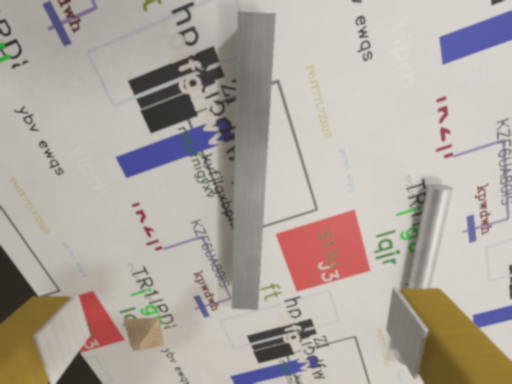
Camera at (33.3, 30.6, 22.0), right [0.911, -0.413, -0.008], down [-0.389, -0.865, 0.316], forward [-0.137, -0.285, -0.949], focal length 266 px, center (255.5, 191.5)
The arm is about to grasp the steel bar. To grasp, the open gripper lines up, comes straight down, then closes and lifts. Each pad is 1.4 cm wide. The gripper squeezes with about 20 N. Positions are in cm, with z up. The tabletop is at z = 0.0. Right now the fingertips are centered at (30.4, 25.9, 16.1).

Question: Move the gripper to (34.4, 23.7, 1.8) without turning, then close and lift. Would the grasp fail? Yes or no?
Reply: Yes

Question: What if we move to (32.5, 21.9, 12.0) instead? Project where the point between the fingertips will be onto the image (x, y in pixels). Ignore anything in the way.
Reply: (321, 295)

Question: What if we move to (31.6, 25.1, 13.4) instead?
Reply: (277, 264)
